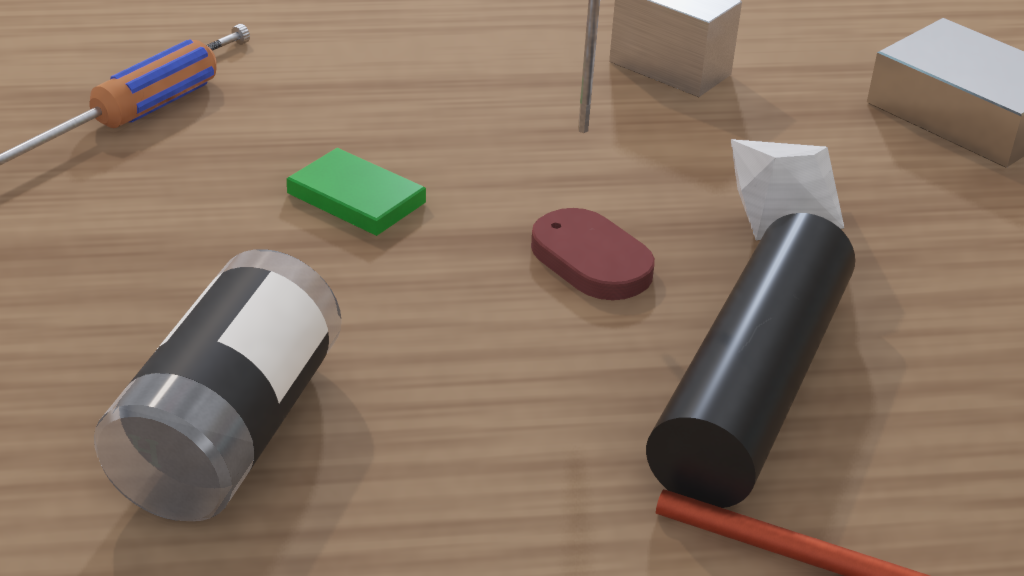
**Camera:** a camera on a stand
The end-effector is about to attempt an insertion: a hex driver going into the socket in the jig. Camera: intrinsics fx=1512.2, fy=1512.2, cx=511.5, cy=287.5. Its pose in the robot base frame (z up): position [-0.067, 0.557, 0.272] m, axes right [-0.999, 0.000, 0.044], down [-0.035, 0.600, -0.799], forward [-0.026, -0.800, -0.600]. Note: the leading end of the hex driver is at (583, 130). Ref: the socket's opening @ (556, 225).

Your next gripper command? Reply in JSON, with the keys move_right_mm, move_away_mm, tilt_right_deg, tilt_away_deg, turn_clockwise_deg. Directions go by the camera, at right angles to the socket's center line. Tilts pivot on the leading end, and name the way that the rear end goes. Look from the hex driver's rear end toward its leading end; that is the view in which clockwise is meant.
{"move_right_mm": -5.8, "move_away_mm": 2.6, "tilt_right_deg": 0, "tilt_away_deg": 3, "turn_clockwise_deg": -1}
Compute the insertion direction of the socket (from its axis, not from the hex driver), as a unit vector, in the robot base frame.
[0.00, 0.00, -1.00]
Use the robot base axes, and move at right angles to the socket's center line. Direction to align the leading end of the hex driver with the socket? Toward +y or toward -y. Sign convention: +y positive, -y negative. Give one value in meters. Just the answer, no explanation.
-0.0030
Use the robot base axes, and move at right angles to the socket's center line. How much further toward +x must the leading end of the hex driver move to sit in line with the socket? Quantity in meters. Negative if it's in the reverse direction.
0.0056
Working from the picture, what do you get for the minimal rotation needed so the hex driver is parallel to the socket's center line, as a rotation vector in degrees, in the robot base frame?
[3, 0, 0]
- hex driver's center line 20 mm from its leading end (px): (588, 72)
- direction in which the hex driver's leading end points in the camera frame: [-0.04, 0.76, 0.65]
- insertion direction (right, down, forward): [-0.04, 0.80, 0.60]
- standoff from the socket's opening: 0.0364 m
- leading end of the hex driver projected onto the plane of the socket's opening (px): (574, 231)
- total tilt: 3.5°
